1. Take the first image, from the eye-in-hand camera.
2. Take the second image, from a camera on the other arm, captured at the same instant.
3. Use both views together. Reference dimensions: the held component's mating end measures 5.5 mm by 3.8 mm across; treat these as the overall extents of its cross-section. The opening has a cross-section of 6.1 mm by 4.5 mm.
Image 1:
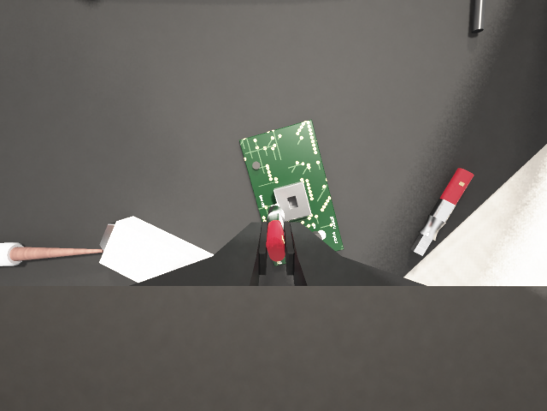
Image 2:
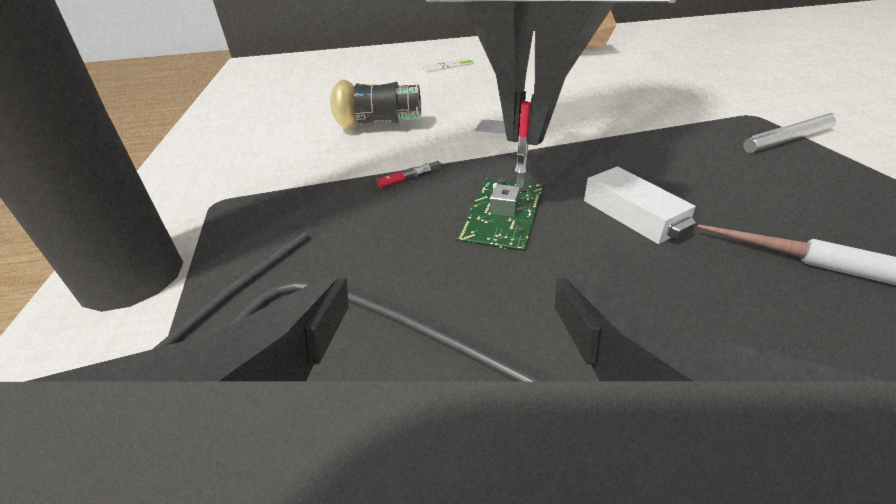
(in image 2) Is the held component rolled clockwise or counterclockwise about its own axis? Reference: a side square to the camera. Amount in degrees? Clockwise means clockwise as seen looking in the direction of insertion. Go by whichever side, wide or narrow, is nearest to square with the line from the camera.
Can't tell exactly from this view: somewhere between 33° clockwise and 19° counterclockwise. A closer look or another angle would help.
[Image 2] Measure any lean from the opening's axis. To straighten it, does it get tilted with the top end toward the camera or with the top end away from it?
Top toward
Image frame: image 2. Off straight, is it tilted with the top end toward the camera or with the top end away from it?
Top away
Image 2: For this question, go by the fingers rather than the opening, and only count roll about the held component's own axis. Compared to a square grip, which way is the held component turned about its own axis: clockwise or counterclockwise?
counterclockwise
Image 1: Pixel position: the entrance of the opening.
[292, 202]
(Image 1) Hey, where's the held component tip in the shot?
[276, 209]
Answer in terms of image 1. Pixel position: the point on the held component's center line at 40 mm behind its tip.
[275, 238]
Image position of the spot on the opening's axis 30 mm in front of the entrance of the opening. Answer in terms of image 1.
[294, 211]
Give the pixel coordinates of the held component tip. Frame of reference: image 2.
[519, 185]
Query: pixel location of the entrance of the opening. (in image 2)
[505, 192]
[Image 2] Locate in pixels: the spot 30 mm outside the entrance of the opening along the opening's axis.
[507, 147]
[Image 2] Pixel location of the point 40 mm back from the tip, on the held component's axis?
[525, 120]
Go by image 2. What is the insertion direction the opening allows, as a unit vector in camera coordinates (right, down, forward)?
[0.05, 0.78, 0.62]
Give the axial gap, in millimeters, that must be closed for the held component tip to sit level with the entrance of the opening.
5.0 mm
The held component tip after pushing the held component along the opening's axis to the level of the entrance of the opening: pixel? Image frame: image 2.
[519, 193]
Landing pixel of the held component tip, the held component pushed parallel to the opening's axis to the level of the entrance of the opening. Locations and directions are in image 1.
[276, 208]
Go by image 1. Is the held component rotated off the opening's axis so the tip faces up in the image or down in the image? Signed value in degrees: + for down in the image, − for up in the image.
-7
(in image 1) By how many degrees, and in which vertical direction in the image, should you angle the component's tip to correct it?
7° down
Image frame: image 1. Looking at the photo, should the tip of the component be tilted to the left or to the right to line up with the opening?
To the right.
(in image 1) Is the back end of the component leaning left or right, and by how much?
Right, 2°
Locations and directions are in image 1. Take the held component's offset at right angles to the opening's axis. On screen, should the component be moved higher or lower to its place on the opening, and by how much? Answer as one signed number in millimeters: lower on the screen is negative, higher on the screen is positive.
+3.0 mm
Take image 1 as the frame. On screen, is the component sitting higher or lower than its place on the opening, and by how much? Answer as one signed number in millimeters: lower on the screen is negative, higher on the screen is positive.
-3.0 mm
